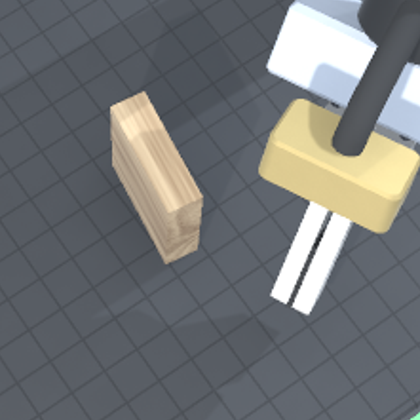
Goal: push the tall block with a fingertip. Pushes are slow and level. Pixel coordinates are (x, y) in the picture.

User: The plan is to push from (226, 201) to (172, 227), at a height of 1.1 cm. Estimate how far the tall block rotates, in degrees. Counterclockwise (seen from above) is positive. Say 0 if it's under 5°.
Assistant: -32
